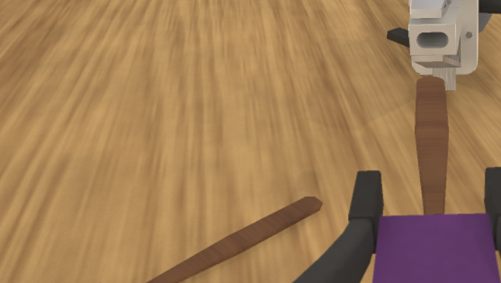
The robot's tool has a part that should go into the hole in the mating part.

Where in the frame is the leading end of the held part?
[430, 79]

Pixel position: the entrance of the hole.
[432, 40]

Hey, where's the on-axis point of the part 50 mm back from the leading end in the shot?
[431, 130]

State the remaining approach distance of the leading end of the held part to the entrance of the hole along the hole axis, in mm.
54.7 mm

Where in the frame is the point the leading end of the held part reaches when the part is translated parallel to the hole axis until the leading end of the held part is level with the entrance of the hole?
[441, 42]

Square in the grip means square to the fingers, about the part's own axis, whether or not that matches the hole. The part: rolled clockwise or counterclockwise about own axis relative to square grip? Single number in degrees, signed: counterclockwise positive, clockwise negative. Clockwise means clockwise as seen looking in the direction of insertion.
0
